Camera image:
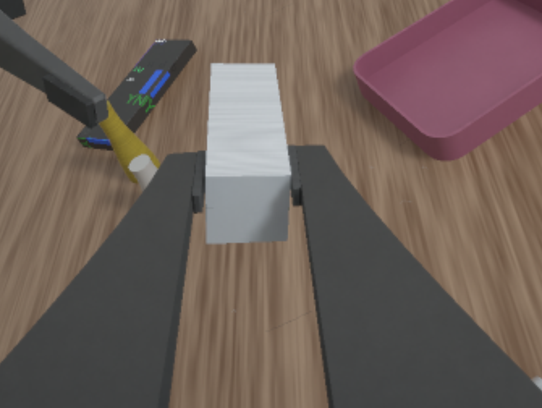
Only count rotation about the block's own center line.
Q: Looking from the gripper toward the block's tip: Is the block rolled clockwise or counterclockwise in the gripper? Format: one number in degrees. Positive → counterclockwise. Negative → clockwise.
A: -4
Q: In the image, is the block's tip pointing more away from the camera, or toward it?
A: away
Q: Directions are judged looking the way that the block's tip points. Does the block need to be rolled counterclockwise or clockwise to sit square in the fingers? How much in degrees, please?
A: 4° counterclockwise
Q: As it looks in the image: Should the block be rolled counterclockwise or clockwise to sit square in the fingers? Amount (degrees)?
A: 4° counterclockwise
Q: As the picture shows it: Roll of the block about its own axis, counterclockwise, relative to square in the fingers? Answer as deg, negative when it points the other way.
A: -4
